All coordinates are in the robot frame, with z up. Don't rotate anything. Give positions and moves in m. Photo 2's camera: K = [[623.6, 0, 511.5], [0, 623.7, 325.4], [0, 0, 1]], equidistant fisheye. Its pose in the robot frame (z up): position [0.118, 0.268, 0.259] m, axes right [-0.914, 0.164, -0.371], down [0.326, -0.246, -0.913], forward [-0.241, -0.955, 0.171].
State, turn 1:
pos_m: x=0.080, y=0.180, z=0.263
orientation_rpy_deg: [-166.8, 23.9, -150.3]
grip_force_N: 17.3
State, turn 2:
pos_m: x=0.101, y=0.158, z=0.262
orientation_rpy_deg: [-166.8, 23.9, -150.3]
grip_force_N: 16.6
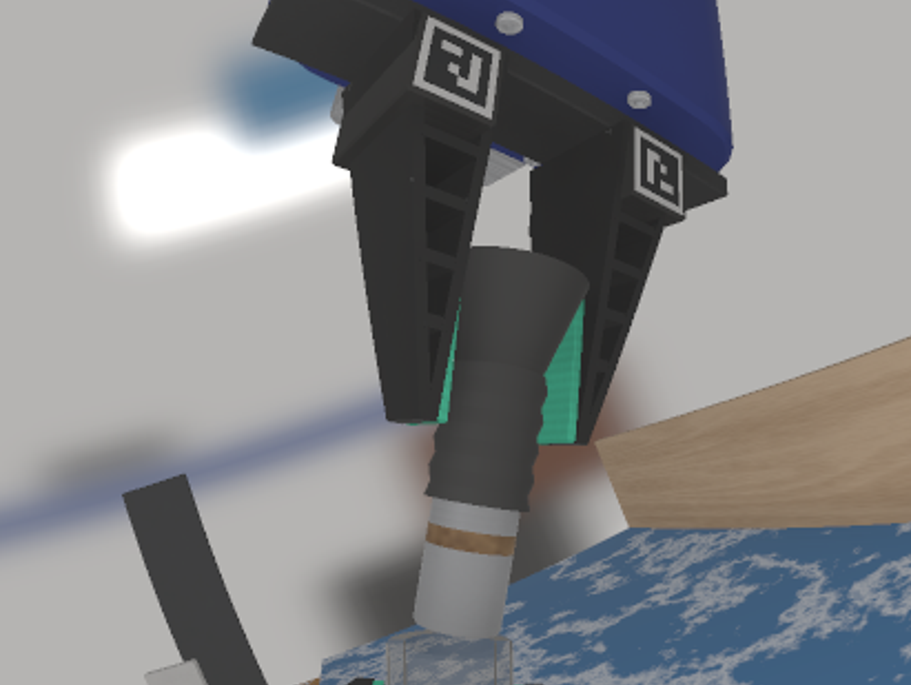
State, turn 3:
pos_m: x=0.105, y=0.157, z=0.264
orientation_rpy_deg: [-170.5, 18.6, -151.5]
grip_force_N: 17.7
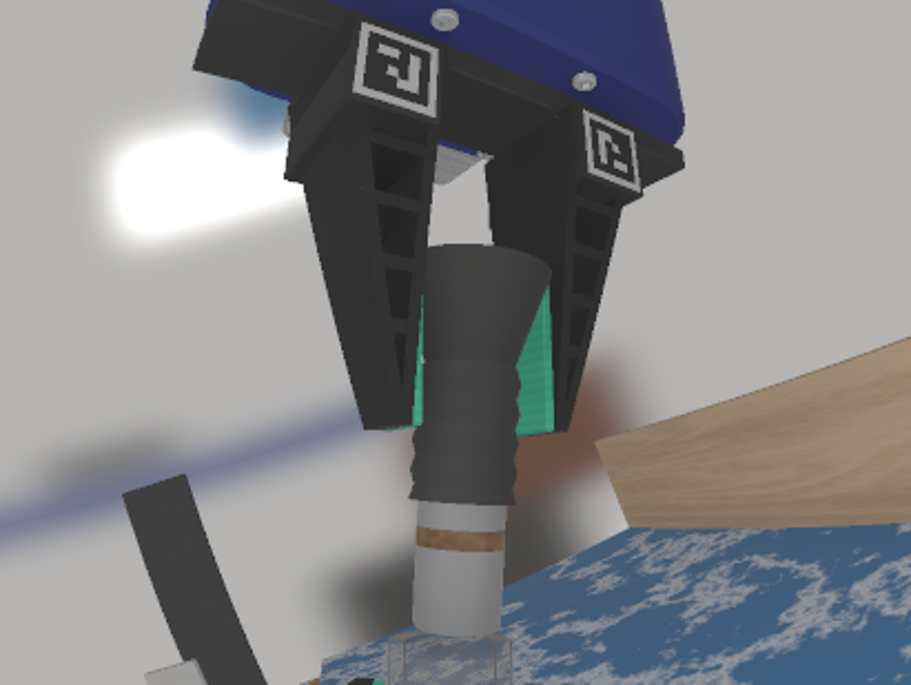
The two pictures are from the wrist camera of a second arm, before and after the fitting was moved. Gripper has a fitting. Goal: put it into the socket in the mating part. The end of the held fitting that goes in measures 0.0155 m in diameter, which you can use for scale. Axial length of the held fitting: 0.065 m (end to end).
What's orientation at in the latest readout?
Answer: [-170.5, 18.6, -151.5]
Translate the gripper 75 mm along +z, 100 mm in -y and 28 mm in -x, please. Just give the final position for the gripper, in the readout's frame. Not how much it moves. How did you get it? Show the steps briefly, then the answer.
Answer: Now at x=0.105, y=0.157, z=0.264
Move by x=-0.028, y=-0.100, z=0.075
x: 0.105 - 0.028 = 0.077
y: 0.157 - 0.100 = 0.057
z: 0.264 + 0.075 = 0.339
Answer: x=0.077, y=0.057, z=0.339
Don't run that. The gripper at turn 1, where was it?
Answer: x=0.080, y=0.180, z=0.263
